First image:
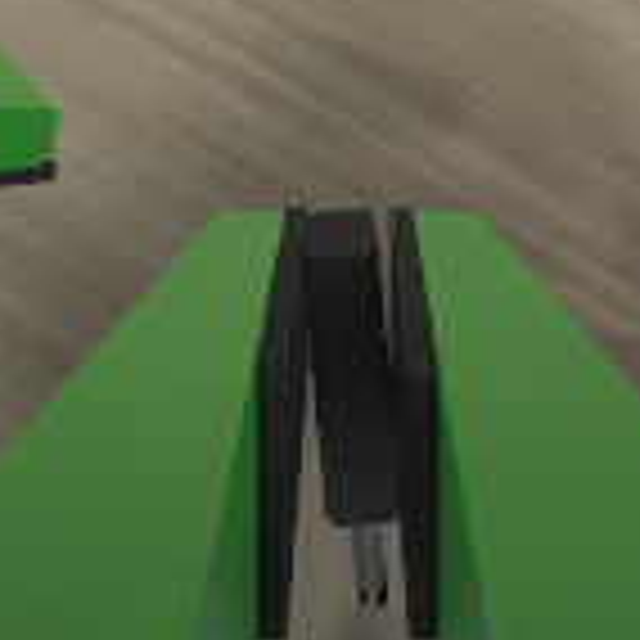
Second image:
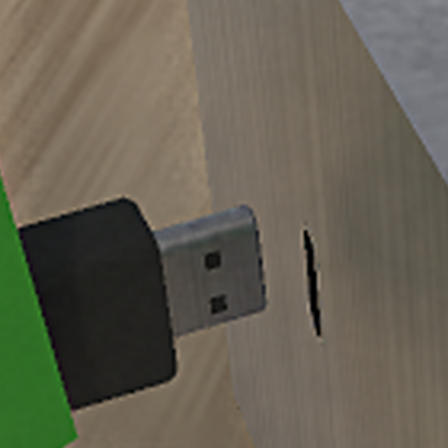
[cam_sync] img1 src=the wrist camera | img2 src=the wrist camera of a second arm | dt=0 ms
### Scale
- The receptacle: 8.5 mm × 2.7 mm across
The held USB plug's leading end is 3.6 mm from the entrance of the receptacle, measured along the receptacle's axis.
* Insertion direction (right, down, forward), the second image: [0.97, -0.22, 0.10]

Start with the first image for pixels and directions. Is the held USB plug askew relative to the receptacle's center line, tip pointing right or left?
Right
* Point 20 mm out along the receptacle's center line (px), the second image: [18, 352]
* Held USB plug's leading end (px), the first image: [369, 565]
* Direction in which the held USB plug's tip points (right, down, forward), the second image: [0.95, -0.28, 0.17]
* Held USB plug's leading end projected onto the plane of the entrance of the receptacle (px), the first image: [369, 603]
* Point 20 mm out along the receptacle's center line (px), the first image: [372, 368]

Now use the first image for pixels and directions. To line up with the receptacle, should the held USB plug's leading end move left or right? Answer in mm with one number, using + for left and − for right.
0
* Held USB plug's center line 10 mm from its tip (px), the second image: [111, 300]

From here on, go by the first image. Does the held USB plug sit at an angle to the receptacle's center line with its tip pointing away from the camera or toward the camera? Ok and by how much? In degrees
0.5 degrees toward
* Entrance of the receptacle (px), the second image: [313, 284]
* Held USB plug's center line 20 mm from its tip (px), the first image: [350, 347]
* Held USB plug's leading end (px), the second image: [257, 257]

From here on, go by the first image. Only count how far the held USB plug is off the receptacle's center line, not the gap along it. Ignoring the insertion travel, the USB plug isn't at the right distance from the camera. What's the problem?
It's too close to the camera.
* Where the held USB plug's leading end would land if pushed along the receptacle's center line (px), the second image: [310, 245]
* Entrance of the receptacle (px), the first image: [372, 580]
